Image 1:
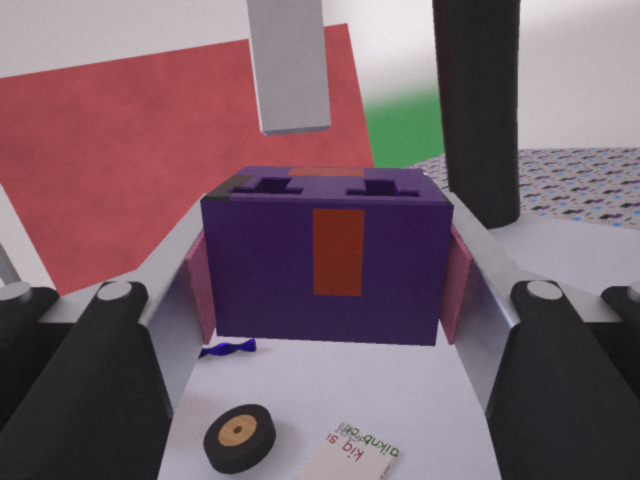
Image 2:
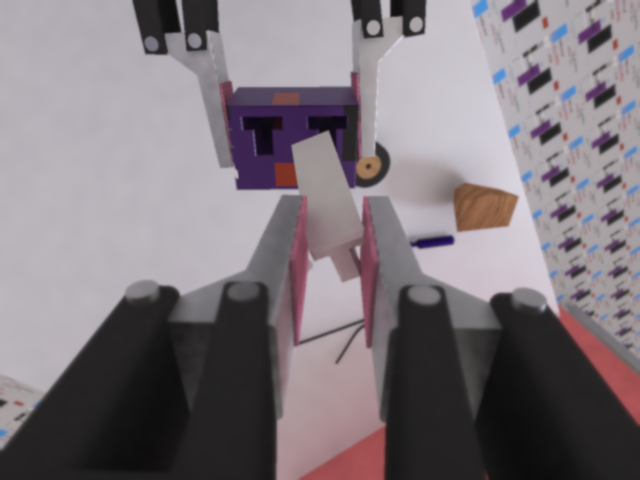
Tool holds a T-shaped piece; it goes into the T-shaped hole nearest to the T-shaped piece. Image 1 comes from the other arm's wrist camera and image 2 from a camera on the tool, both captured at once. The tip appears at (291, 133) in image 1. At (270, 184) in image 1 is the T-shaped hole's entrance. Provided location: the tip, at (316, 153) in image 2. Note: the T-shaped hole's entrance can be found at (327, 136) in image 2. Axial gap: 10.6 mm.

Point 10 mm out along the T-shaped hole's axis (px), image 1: (268, 137)
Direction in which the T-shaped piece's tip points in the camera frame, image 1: [0.08, 0.95, 0.28]
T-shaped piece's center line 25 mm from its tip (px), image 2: (325, 188)
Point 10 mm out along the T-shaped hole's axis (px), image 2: (328, 145)
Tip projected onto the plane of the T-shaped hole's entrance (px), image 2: (315, 143)
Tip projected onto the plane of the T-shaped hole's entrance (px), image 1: (292, 182)
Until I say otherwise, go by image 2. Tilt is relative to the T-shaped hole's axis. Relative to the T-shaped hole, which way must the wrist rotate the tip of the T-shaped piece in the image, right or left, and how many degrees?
Right, 5 degrees
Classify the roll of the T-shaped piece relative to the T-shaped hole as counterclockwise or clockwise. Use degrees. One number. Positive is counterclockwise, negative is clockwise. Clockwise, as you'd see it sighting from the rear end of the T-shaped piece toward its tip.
20
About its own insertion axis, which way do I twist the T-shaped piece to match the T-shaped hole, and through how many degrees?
Clockwise, through 20 degrees.
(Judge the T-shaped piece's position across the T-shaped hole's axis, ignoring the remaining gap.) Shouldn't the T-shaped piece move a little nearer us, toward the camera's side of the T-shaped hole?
Yes
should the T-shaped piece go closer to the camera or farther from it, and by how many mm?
closer to the camera, 2.5 mm
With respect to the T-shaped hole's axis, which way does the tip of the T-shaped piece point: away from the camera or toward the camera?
Toward
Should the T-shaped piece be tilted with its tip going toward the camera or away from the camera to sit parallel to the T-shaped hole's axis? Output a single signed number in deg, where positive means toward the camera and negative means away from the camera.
-6
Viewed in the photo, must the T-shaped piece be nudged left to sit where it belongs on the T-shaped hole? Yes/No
No
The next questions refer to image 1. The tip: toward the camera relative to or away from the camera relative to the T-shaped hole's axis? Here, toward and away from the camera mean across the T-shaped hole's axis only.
Away
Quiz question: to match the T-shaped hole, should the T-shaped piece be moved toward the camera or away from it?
Toward it
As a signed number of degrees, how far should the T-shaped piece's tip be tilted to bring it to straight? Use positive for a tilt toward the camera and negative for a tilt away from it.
-6°
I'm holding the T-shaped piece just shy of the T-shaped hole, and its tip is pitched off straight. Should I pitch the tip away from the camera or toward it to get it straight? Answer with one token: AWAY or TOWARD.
AWAY
